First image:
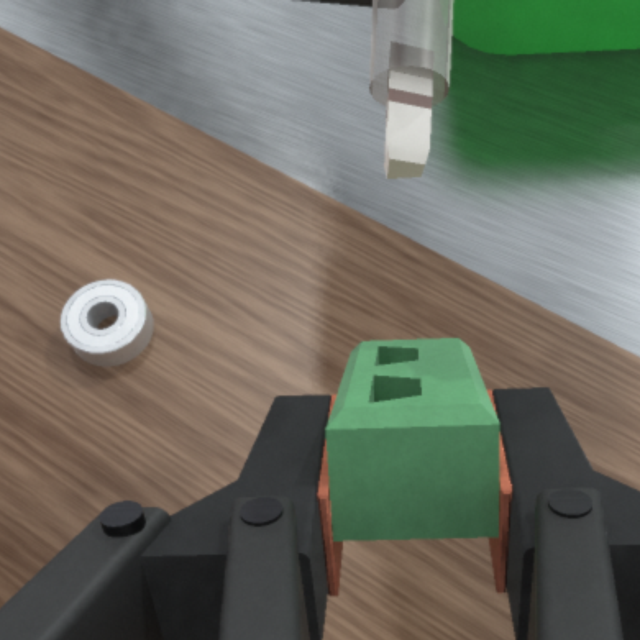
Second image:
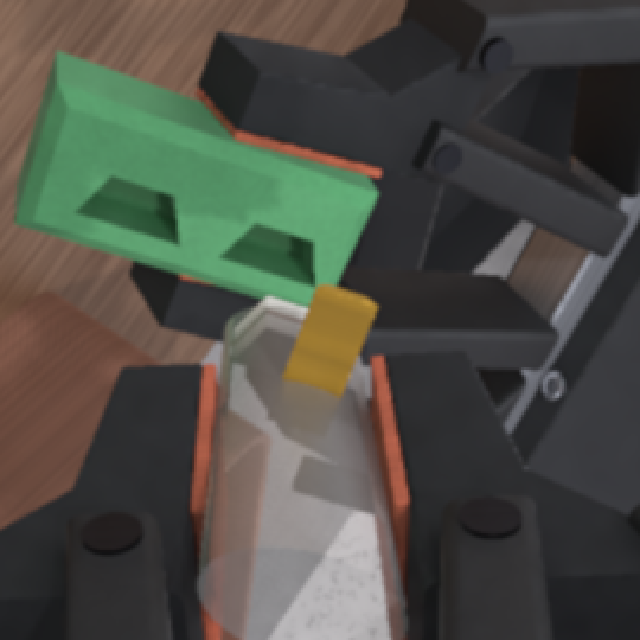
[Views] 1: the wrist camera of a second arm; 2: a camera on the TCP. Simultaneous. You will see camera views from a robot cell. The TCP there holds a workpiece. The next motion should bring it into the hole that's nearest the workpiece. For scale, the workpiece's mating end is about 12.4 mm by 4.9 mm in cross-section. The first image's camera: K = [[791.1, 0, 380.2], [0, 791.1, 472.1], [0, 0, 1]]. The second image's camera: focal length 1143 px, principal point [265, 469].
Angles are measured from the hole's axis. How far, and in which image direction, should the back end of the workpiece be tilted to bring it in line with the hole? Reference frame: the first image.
4° to the left

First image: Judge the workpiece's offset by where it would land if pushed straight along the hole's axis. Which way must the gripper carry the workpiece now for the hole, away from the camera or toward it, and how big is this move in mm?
Toward the camera, 3.4 mm.

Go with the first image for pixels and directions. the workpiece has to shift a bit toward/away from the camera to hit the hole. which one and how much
toward, 3.4 mm

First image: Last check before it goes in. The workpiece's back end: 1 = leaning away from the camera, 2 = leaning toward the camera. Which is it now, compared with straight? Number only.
1

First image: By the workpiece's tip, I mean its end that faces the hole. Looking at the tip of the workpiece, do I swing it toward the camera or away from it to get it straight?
Away

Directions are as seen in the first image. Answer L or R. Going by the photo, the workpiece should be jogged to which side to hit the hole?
L

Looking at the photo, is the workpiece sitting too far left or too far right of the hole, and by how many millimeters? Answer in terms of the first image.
Too far right, 2.0 mm

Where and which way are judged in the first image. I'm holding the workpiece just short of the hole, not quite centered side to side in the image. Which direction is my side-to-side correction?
Leftward.
